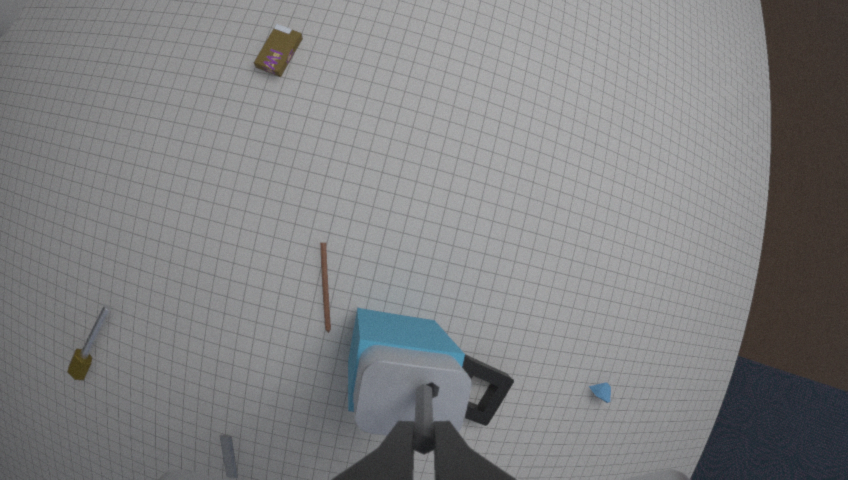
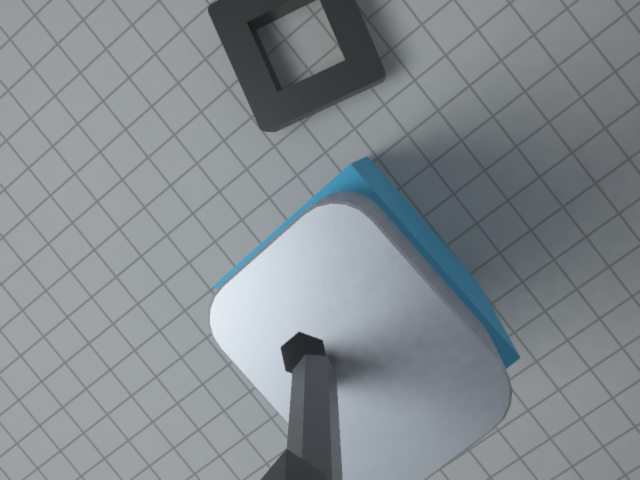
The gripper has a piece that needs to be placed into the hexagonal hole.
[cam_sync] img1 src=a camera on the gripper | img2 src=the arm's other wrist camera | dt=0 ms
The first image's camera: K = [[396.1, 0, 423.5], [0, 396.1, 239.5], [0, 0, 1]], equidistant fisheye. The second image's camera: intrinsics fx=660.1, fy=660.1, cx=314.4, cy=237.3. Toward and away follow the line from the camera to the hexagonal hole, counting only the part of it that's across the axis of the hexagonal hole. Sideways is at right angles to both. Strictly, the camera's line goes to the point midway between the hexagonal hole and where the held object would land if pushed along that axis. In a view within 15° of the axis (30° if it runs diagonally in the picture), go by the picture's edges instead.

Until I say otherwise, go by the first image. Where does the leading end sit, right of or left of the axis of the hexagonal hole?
Left

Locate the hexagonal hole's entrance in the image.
(430, 391)

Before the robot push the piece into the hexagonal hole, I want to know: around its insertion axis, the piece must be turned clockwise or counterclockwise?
Clockwise

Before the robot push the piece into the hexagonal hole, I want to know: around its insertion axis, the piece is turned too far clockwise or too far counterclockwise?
Too far counterclockwise

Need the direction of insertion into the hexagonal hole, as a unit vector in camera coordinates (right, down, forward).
[-0.18, -0.04, 0.98]

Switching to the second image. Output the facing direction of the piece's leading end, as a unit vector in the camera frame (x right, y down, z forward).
[0.00, -0.28, 0.96]

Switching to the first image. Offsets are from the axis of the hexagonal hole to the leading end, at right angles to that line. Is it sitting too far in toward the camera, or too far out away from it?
Too far in toward the camera

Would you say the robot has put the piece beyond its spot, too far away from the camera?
No

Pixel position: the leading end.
(424, 391)

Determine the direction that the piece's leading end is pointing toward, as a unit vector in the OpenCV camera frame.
[0.00, 0.00, 1.00]

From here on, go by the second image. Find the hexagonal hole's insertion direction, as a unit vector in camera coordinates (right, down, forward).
[0.13, -0.14, 0.98]

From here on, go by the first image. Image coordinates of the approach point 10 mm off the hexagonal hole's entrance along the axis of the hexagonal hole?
(434, 400)

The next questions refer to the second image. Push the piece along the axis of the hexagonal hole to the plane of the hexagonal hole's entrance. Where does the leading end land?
(315, 369)

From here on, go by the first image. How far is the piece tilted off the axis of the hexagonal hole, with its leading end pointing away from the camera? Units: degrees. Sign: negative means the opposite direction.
6

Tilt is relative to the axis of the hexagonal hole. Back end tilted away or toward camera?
toward

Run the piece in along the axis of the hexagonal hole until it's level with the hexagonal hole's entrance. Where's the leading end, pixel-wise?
(423, 390)

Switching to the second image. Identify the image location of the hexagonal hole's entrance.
(304, 355)

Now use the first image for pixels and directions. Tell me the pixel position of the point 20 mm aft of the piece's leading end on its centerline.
(424, 409)

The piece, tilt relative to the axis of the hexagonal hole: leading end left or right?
Right

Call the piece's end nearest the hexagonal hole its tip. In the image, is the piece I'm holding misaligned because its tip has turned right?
Yes

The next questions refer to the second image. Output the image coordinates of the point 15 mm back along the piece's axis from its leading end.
(314, 417)

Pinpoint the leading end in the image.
(314, 372)

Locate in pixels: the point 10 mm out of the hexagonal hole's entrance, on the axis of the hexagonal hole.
(295, 374)

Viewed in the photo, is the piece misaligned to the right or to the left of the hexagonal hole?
Right

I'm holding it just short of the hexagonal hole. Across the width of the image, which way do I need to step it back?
To the left.
